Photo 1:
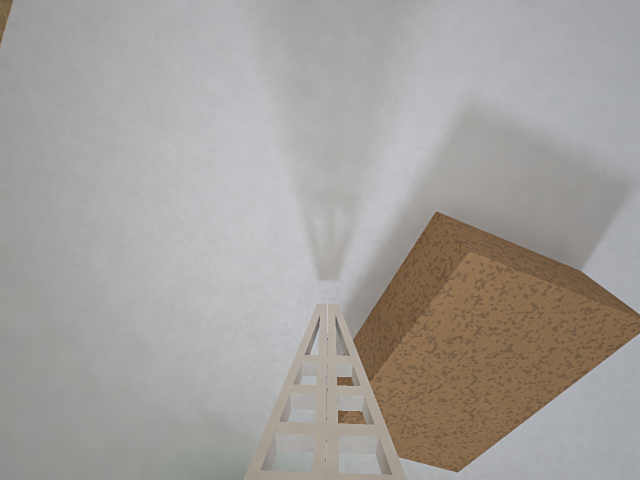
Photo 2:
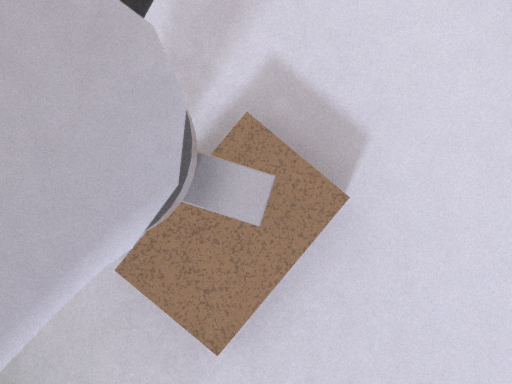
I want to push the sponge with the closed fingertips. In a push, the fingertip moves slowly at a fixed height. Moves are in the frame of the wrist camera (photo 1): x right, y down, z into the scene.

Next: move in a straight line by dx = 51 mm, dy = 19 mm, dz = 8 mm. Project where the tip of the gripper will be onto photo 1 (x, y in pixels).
(442, 346)

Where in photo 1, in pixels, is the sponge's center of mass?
(448, 358)

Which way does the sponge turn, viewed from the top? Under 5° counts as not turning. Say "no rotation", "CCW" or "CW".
no rotation

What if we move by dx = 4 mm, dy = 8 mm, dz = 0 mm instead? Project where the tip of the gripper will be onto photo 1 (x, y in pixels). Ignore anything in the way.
(336, 327)

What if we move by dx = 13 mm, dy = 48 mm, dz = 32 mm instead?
(350, 384)

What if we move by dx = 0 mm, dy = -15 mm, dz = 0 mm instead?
(327, 271)

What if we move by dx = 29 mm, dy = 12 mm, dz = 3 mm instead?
(395, 334)

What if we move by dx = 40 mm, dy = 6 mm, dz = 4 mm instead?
(419, 318)
